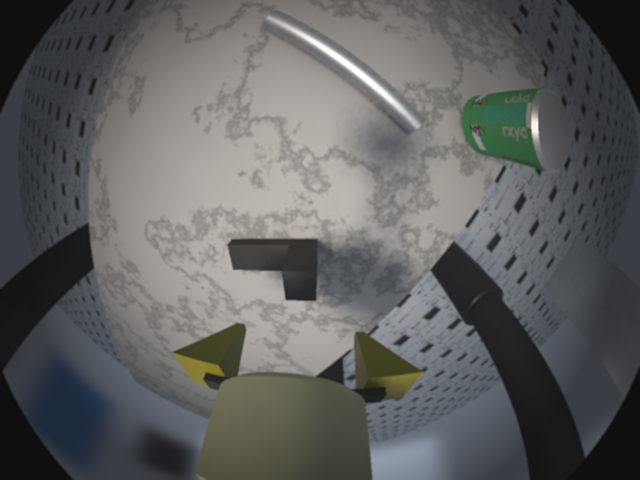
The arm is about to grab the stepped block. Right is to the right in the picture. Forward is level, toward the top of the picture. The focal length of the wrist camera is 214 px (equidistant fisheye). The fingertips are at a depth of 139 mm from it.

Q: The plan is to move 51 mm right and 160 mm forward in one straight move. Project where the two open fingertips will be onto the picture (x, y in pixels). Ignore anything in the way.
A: (314, 53) and (470, 86)

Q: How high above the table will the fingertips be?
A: 126 mm

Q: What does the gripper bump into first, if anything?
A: Nothing
